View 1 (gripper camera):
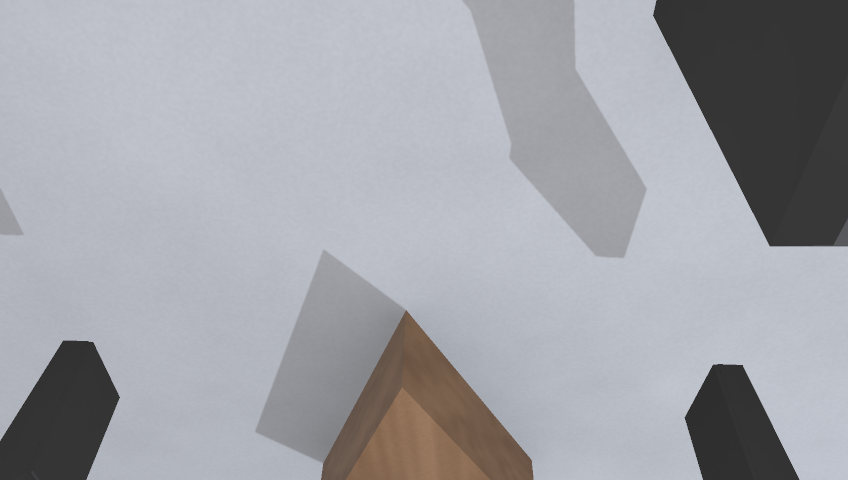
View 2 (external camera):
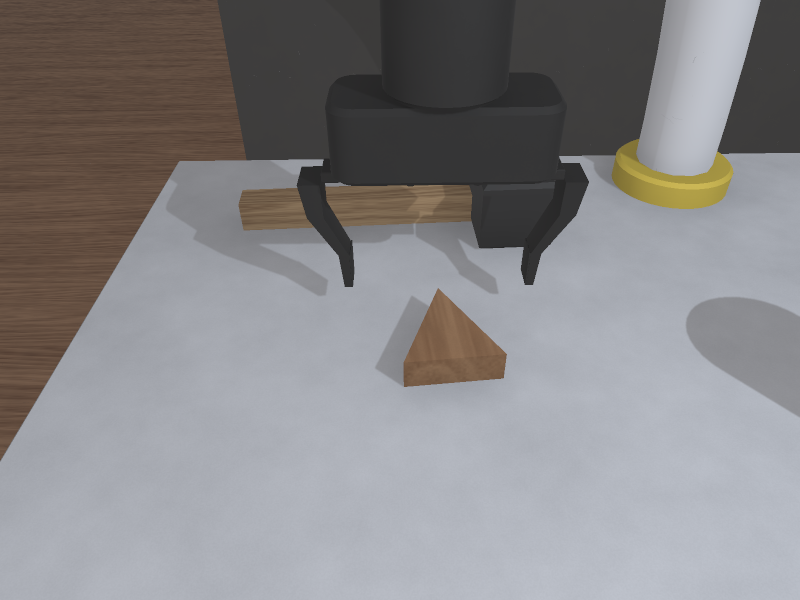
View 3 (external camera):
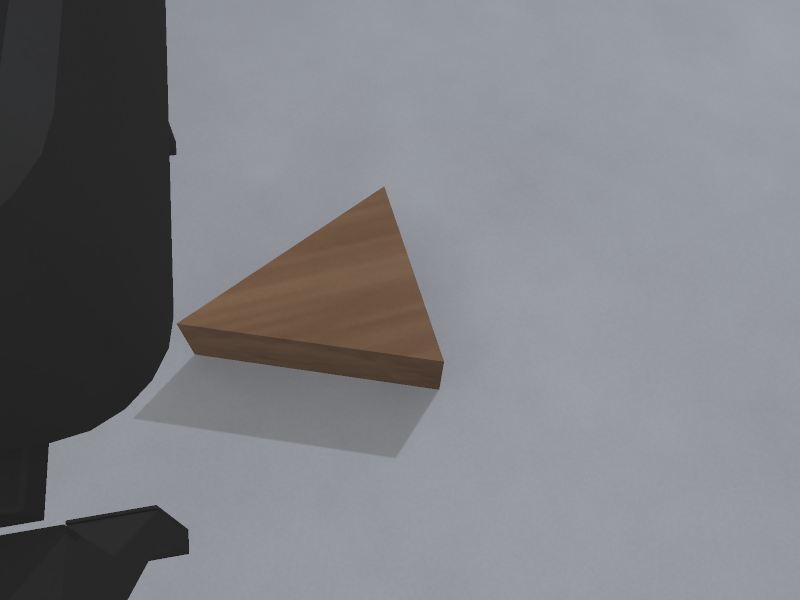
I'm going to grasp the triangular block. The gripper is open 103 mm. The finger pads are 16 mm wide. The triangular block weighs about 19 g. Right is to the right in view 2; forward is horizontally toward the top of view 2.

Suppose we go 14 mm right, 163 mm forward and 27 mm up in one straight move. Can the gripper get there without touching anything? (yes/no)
no
